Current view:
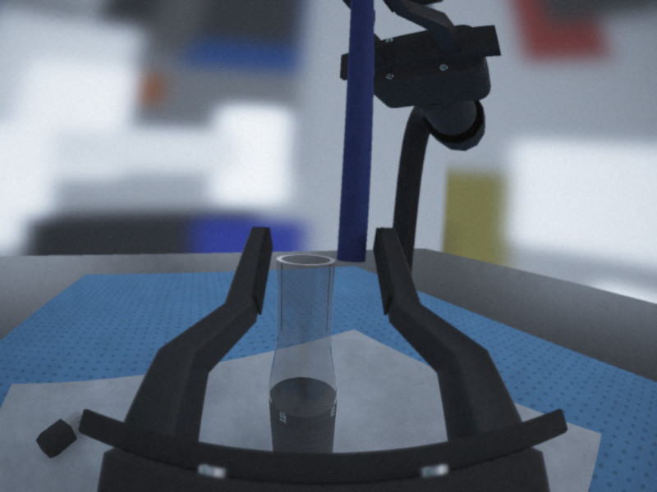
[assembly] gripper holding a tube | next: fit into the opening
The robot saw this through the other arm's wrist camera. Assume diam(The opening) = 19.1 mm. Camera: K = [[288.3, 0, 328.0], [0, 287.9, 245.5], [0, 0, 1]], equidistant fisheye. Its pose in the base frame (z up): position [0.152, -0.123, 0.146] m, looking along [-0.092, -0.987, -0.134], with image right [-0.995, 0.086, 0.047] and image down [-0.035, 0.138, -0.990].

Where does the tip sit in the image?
(351,260)
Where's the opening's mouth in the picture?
(306,259)
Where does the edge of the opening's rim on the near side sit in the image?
(303,264)
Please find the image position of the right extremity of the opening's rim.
(330,260)
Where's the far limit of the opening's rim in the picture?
(307,255)
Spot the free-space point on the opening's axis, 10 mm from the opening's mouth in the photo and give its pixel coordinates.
(307,233)
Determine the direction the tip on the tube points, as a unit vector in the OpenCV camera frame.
[-0.06, 1.00, 0.06]
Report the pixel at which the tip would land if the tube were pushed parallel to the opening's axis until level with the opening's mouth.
(350,269)
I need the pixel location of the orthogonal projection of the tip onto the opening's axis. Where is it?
(306,251)
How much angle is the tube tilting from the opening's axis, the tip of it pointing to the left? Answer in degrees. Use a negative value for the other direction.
1
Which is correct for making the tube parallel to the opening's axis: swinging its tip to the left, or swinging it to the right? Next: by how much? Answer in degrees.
1° right
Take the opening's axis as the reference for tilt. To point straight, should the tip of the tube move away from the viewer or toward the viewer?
away
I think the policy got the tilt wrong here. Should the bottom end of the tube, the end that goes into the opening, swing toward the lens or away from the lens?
away
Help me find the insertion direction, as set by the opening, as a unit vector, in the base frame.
[0.00, 0.00, -1.00]
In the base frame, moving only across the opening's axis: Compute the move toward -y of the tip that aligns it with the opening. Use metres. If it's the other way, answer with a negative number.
0.016
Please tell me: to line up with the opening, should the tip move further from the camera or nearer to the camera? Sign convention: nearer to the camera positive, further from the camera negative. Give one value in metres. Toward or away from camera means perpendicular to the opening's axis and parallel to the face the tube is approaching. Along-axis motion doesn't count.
-0.014
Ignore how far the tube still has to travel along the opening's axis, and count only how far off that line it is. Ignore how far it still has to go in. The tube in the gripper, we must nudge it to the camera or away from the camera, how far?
Away from the camera, 14 mm.
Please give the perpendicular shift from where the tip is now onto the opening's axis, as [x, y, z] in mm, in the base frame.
[14.9, -15.8, 0.0]
